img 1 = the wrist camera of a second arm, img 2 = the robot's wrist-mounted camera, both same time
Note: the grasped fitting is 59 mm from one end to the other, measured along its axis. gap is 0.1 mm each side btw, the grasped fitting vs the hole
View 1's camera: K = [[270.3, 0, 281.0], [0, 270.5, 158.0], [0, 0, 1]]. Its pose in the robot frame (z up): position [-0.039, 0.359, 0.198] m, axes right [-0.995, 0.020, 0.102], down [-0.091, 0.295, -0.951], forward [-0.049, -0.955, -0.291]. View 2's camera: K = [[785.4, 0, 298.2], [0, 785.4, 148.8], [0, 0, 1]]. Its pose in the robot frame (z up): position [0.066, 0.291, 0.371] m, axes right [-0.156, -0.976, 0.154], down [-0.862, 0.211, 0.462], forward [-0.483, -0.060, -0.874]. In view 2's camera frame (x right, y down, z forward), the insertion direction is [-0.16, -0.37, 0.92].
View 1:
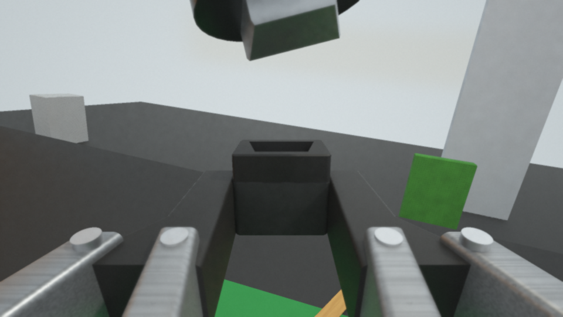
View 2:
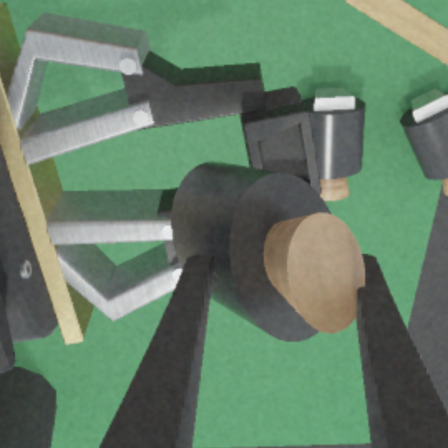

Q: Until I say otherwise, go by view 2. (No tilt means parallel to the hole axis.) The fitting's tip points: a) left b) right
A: a

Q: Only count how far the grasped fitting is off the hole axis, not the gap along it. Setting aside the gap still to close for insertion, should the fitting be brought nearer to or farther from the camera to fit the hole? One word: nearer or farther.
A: nearer

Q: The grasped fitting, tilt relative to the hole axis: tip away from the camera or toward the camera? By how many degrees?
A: 14° away

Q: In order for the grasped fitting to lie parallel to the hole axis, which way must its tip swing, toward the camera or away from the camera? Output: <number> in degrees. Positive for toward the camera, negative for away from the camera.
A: 14
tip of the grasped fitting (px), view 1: [294, 34]
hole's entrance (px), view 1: [281, 146]
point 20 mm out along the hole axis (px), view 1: [281, 74]
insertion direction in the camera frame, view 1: [0.00, 0.96, 0.28]
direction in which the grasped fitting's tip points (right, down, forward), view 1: [0.24, 0.97, -0.09]
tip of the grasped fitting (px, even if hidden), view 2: [211, 228]
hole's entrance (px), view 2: [284, 160]
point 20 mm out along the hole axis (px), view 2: [294, 190]
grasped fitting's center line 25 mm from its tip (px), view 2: [251, 244]
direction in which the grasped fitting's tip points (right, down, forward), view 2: [-0.45, -0.05, 0.89]
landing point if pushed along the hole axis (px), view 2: [206, 184]
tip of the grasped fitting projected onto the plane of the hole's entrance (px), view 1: [292, 170]

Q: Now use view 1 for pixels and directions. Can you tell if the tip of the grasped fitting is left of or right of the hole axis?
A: right
